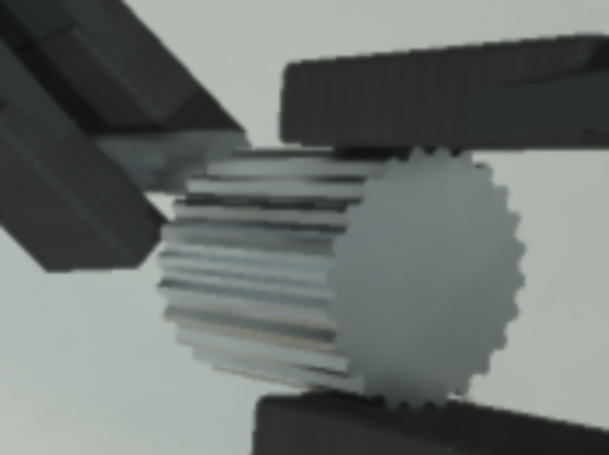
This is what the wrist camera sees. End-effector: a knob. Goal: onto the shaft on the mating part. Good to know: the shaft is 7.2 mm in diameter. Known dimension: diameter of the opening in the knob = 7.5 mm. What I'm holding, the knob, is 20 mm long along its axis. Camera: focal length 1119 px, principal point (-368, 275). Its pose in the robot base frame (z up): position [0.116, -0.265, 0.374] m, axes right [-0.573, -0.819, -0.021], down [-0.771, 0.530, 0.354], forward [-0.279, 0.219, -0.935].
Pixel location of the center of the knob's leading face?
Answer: (247, 261)
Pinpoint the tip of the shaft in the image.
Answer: (229, 163)
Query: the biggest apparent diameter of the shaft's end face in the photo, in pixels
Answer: 67 px
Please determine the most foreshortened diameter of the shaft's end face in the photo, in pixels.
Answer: 53 px
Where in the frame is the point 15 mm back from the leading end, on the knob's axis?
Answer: (379, 275)
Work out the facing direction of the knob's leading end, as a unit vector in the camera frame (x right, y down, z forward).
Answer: [-0.30, -0.09, 0.95]
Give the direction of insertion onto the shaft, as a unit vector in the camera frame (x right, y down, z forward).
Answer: [-0.30, -0.09, 0.95]
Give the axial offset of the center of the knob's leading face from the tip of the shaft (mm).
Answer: 3 mm
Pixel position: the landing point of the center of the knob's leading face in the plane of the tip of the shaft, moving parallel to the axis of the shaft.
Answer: (226, 259)
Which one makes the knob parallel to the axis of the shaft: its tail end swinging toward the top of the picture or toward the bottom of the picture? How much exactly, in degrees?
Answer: 0°
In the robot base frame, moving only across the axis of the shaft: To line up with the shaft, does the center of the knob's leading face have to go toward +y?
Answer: no
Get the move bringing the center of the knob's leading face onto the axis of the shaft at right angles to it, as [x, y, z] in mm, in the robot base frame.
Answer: [8.4, -5.4, -2.6]
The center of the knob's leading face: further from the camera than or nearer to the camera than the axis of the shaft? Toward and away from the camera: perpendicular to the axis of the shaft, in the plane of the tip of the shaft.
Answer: further
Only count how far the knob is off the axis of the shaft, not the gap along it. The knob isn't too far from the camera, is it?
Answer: Yes, it is.
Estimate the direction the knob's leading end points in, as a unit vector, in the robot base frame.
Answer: [-0.02, 0.40, -0.92]
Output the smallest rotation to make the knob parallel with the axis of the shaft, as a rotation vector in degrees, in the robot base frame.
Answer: [0, 0, 0]
